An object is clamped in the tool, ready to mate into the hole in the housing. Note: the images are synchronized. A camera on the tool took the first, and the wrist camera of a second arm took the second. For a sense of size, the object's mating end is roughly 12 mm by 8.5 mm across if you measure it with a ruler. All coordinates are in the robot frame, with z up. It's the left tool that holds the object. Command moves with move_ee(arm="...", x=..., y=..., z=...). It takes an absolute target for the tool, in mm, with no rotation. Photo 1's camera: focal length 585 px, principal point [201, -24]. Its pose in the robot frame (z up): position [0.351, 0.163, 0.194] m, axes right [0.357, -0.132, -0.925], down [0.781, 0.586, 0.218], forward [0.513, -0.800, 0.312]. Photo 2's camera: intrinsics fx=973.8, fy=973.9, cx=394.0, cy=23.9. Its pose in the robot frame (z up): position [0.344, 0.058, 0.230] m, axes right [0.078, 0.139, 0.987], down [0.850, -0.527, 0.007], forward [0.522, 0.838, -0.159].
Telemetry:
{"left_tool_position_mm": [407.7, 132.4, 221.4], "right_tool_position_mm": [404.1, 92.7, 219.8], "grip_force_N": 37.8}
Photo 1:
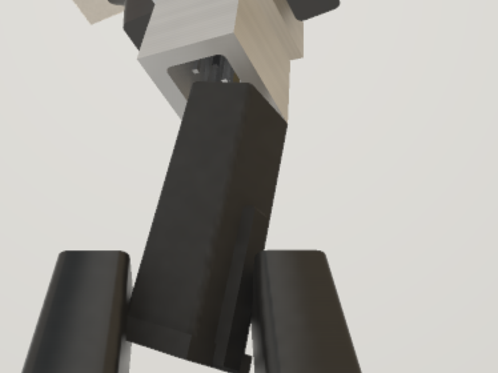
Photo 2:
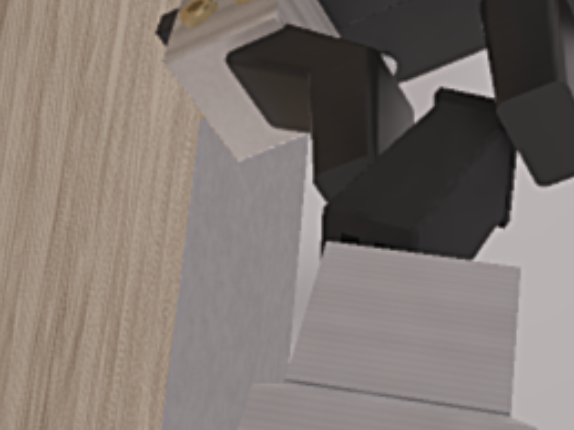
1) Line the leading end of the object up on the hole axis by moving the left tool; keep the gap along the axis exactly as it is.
move_ee(arm="left", x=409.1, y=132.3, z=226.3)
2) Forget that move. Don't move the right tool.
move_ee(arm="right", x=404.1, y=92.7, z=219.8)
